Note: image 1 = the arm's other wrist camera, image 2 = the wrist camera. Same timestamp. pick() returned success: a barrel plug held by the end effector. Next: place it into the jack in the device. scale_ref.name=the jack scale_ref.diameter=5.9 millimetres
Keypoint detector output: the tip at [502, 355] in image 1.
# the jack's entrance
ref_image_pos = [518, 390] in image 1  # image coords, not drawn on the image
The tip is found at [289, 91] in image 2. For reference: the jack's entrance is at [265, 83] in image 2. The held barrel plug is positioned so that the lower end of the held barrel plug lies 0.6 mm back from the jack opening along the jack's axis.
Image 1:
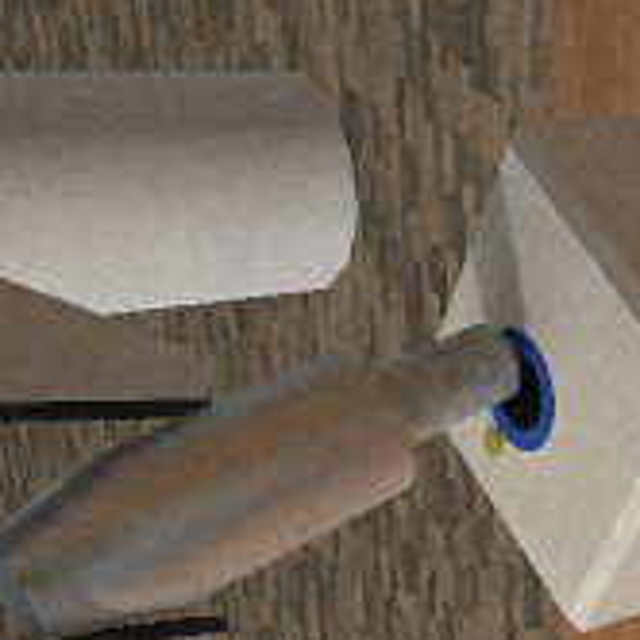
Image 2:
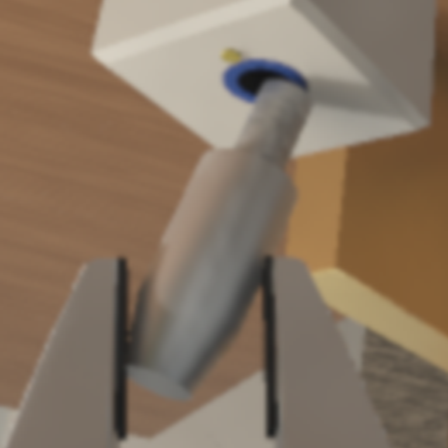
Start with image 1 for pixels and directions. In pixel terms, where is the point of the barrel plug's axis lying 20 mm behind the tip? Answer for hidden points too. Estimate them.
[235, 485]
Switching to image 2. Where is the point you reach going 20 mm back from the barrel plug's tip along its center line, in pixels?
[213, 258]
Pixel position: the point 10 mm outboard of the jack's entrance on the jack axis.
[253, 169]
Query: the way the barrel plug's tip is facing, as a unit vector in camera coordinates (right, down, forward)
[0.38, -0.87, 0.32]
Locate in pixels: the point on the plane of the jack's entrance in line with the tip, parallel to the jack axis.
[290, 86]
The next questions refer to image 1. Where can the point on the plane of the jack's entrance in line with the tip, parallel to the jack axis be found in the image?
[511, 353]
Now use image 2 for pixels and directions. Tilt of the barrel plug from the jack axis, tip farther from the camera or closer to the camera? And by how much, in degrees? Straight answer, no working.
1° farther
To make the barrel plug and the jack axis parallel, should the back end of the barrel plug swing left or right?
right
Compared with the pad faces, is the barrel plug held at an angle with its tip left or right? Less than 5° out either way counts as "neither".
right
